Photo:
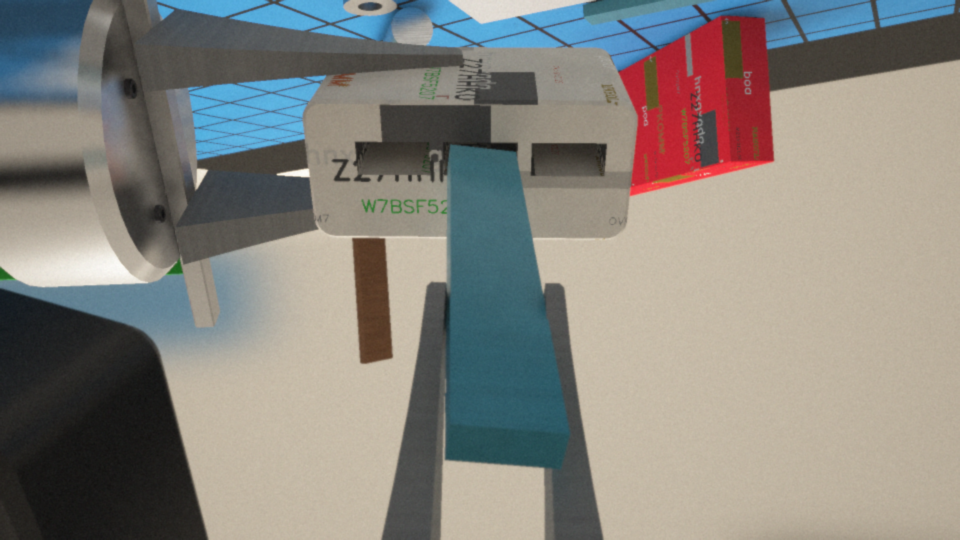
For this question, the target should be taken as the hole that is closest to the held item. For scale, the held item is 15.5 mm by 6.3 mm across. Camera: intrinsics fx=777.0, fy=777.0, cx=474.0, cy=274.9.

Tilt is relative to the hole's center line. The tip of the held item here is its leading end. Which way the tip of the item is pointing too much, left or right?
It points too much to the left.

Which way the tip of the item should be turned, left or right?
It should be turned to the right.

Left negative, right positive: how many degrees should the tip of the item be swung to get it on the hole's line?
3°

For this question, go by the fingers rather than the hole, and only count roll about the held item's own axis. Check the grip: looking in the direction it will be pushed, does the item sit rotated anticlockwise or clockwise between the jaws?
It sits rotated clockwise between the jaws.

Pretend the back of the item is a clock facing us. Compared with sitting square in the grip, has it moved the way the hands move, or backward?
It has moved the way the hands move, 8°.

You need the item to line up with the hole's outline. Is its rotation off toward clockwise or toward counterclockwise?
It's off toward clockwise.
